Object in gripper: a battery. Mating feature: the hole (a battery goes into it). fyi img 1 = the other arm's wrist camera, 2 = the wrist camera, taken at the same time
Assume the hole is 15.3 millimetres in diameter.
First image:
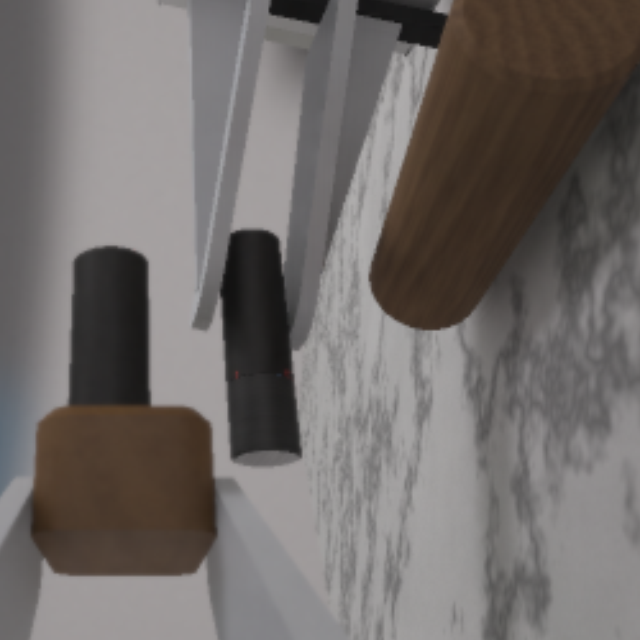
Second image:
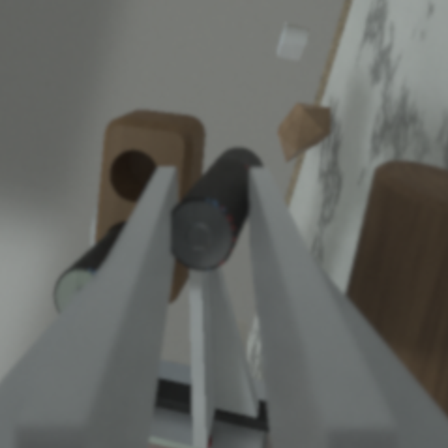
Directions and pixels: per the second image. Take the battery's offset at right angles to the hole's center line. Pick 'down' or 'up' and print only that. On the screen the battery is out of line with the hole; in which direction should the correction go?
down
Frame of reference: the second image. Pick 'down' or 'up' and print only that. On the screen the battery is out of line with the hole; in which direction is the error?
up
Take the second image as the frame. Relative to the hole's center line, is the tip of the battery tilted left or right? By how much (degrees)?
0°
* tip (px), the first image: [266, 459]
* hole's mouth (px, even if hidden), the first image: [111, 460]
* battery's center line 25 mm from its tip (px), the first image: [256, 343]
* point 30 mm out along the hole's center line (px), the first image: [112, 319]
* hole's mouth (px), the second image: [134, 175]
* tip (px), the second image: [239, 172]
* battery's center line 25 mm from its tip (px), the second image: [223, 198]
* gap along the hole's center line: 1.7 mm
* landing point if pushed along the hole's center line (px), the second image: [240, 170]
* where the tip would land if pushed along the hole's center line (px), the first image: [267, 468]
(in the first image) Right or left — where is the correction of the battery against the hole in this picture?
Left
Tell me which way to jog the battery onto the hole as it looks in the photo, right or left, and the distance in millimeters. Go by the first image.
Left, 30.6 millimeters
